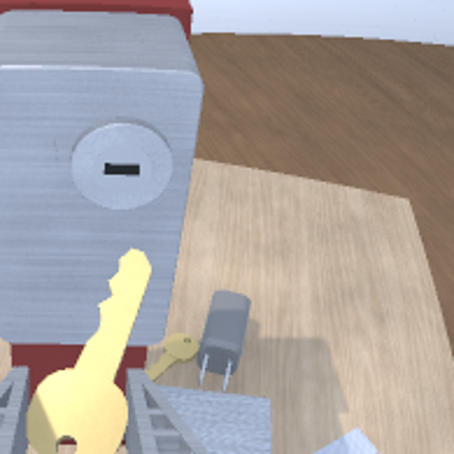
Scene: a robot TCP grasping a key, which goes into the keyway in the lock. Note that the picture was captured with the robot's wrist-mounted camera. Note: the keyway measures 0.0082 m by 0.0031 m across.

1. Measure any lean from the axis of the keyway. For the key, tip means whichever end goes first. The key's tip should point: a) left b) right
a
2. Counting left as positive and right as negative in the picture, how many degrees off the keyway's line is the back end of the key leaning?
22°
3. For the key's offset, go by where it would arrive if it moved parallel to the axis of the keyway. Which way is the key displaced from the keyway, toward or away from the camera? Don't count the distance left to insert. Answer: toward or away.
away
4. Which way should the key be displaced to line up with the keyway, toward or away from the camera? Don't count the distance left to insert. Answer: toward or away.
toward
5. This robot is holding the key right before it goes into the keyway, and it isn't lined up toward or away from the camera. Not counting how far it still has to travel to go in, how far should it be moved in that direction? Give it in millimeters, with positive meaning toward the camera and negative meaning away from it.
+2.7 mm
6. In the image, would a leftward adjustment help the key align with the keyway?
Yes
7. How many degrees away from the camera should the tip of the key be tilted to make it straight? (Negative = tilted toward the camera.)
24°
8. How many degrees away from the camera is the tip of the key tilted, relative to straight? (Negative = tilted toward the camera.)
-24°
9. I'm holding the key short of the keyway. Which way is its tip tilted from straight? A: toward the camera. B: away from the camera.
A
